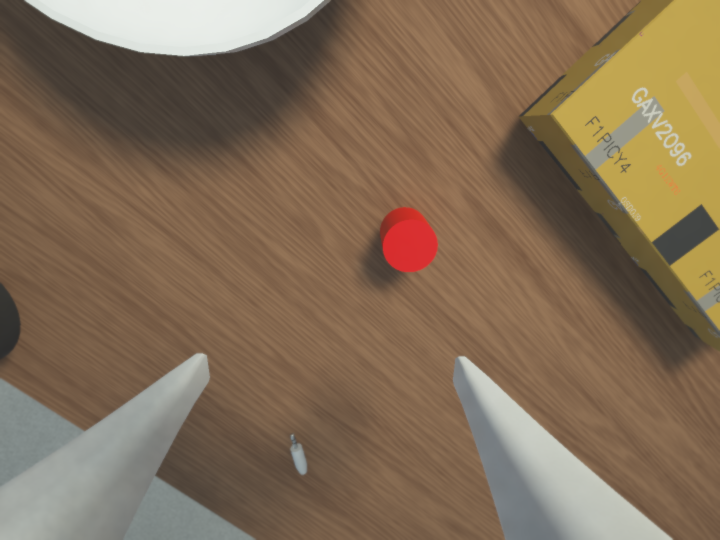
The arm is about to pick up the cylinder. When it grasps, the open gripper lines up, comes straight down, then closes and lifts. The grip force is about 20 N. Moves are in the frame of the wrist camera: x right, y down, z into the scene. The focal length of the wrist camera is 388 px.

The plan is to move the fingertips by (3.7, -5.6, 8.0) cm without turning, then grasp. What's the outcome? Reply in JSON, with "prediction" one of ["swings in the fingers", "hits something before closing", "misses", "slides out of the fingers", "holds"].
{"prediction": "holds"}

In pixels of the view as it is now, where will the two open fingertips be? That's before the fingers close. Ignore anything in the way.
(323, 238) and (484, 240)

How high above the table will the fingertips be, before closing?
2.2 cm

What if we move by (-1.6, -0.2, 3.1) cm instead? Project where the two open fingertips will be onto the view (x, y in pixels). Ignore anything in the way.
(200, 344) and (404, 347)

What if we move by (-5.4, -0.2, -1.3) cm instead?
(42, 368) and (312, 371)

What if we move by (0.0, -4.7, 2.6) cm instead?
(230, 249) and (440, 252)

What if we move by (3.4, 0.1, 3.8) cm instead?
(307, 348) and (504, 351)

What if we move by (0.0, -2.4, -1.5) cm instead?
(191, 308) and (464, 312)

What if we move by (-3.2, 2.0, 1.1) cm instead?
(141, 409) and (371, 411)
